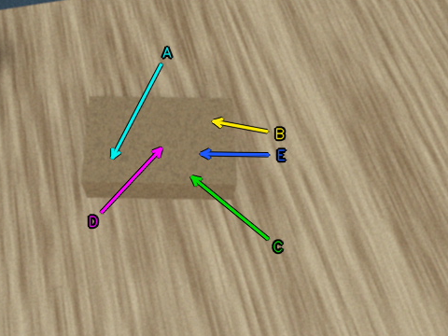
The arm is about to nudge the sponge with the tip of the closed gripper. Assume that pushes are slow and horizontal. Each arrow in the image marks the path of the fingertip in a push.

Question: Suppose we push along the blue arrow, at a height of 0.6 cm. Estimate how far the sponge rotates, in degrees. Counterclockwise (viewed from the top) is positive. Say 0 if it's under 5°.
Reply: 0
